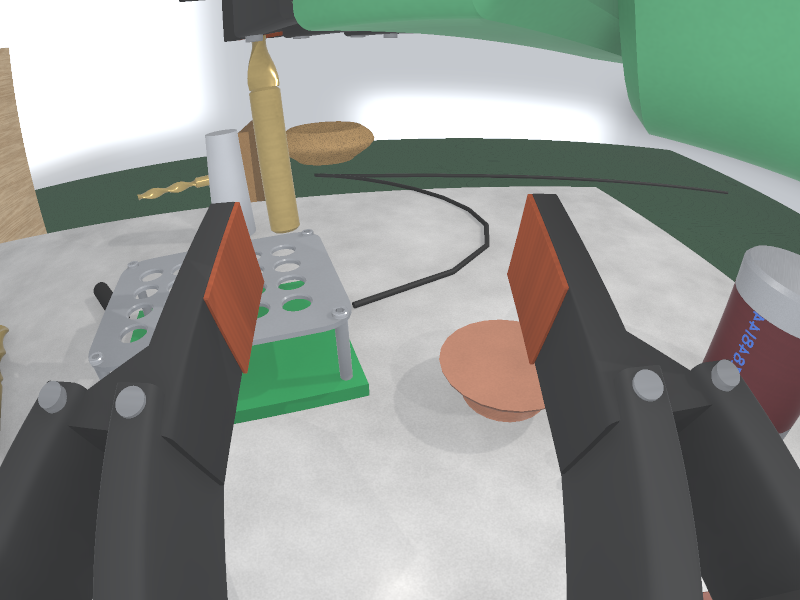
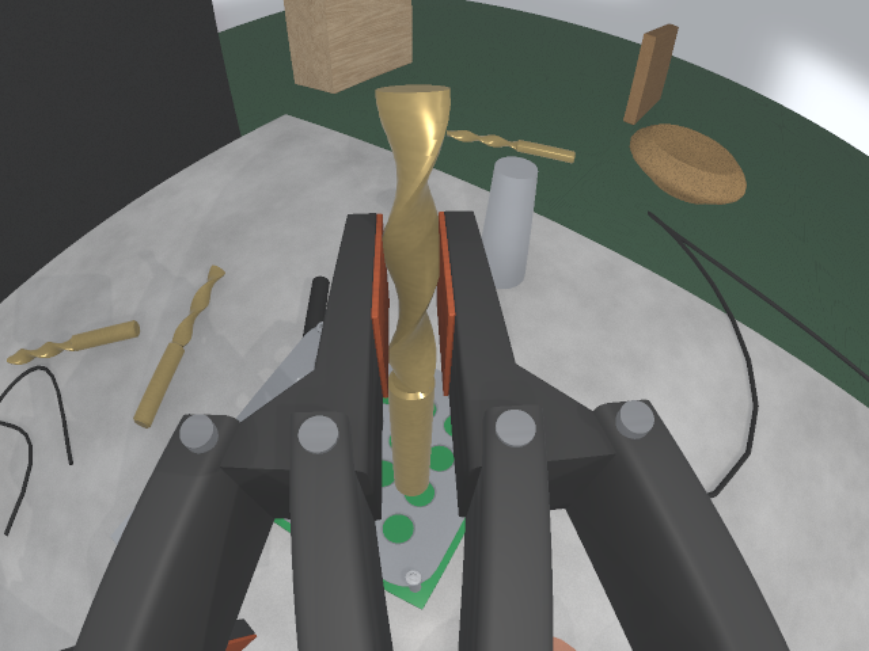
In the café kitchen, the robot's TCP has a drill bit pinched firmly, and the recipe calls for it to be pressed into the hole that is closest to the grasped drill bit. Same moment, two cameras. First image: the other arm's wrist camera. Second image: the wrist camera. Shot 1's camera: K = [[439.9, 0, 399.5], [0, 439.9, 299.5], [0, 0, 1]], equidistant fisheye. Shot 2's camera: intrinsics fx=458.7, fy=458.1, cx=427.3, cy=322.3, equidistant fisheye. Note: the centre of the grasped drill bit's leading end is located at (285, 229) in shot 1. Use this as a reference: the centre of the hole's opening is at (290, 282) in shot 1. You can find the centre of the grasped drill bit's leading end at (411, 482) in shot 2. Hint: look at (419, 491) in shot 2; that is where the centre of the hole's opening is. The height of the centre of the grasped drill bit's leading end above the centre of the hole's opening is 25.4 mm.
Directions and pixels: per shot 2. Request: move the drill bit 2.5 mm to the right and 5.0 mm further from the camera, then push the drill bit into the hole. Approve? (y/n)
No. Swing the drill bit's back end 8° nearer to the camera, pivoting on its bottom. Then make that move, and slide it straight in.
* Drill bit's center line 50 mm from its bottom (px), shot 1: (265, 96)
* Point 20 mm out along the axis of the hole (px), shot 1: (284, 237)
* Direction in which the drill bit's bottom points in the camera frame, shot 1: [0.09, 0.90, 0.43]
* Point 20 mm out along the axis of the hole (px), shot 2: (418, 473)
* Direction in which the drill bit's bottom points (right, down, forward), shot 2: [-0.03, 0.73, 0.68]
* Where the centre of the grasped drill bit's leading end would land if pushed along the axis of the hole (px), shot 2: (413, 504)
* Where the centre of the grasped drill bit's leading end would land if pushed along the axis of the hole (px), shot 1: (293, 288)
